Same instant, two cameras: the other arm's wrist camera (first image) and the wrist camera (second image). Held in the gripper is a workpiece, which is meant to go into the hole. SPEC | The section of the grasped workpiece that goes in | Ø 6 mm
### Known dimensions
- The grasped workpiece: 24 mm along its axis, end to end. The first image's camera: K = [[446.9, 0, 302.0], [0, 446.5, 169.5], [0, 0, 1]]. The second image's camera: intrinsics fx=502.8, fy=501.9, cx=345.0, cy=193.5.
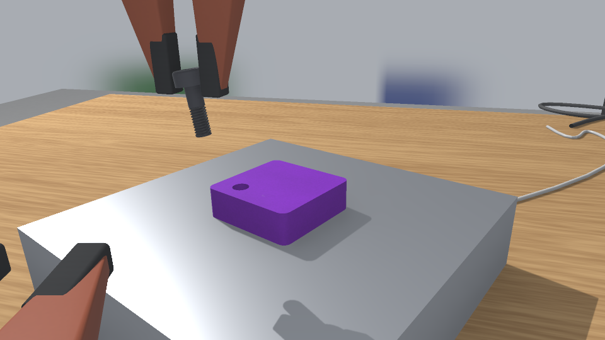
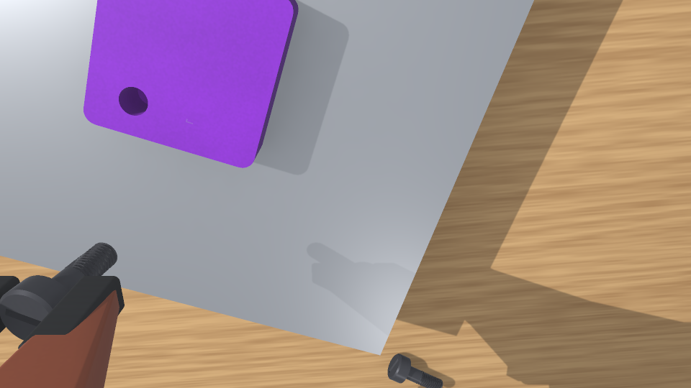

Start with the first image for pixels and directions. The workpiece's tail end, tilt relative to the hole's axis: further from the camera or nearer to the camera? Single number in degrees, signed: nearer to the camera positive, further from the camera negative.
-4

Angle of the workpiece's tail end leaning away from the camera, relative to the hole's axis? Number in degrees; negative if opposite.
+4

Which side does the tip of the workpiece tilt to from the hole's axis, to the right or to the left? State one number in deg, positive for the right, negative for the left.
+8

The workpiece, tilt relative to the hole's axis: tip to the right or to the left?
right

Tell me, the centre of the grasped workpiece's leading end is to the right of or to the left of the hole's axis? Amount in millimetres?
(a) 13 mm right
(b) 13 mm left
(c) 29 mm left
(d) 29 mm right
b

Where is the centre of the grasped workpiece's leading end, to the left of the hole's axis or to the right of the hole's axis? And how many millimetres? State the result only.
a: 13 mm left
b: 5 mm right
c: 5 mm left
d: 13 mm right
a

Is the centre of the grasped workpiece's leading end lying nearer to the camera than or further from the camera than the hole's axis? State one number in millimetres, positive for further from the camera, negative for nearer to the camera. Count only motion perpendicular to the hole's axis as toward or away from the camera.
-24

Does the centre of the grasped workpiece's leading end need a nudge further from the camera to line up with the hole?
yes

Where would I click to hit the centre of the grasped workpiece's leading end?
(203, 135)

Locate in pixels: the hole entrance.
(240, 186)

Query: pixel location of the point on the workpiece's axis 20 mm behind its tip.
(190, 79)

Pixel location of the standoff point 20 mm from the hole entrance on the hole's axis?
(237, 143)

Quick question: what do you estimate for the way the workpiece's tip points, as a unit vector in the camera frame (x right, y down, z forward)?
[0.16, 0.94, 0.31]

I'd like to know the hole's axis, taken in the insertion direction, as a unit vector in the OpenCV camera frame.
[0.02, 0.93, 0.36]

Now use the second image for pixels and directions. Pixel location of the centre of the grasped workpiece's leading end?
(105, 253)

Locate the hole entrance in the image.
(133, 101)

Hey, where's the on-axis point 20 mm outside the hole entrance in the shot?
(97, 120)

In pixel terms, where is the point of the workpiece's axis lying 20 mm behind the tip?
(40, 307)

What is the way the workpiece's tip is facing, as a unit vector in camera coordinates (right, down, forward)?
[0.15, -0.38, 0.91]

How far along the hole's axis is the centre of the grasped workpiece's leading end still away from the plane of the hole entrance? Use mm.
31 mm

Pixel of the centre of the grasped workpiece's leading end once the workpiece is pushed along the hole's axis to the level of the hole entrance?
(155, 198)

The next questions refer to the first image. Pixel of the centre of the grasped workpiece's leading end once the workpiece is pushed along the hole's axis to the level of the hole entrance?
(211, 213)

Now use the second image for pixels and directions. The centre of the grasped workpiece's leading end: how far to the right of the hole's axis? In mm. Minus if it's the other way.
+2

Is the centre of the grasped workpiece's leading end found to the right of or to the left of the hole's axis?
right
